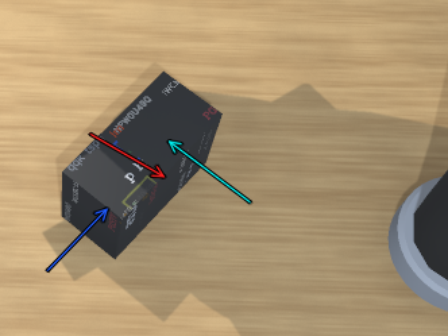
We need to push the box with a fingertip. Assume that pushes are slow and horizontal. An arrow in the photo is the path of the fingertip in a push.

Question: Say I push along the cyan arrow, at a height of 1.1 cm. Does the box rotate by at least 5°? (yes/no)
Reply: yes
